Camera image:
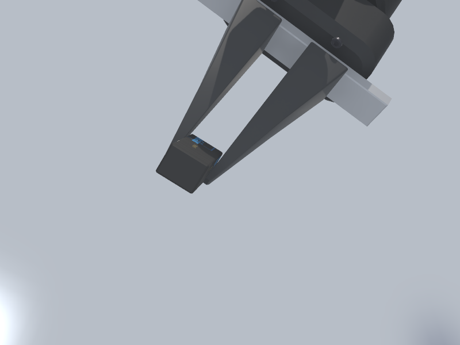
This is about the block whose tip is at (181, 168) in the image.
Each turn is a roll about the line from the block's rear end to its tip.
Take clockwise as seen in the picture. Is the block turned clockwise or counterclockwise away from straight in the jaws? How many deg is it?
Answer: Counterclockwise, 5°
